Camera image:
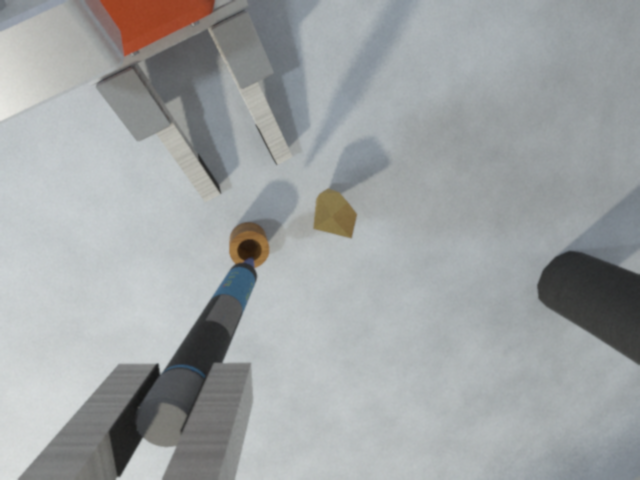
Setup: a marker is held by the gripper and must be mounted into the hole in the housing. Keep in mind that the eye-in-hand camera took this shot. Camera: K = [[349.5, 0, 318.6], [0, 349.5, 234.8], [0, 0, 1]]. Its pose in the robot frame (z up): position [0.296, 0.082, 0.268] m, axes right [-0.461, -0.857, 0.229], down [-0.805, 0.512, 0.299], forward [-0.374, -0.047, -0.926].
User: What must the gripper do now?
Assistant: Swing the marker's rear end 12° right and 4° farther from the camera, pivoting on its leading end. Shift the marker 1.2 mm left and 0.6 mm farther from the camera. Then slide it straight in.
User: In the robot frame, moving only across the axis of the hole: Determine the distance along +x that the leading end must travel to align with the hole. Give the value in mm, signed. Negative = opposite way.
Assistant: -0.1
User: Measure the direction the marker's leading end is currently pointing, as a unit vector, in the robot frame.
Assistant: [-0.15, -0.17, -0.98]
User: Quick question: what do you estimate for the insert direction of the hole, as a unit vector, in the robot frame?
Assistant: [0.00, 0.00, -1.00]
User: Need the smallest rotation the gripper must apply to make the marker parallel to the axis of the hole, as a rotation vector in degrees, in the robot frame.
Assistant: [10, -8, 0]
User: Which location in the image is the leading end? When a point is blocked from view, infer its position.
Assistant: (252, 258)
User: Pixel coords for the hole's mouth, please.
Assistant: (249, 250)
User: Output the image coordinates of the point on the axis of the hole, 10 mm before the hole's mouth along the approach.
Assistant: (250, 255)
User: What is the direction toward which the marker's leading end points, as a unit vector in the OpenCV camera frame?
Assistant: [-0.01, -0.26, 0.97]
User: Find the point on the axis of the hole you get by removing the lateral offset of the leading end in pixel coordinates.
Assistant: (250, 259)
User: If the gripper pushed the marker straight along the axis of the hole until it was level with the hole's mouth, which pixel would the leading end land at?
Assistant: (251, 249)
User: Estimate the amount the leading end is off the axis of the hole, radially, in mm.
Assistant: 1.3 mm
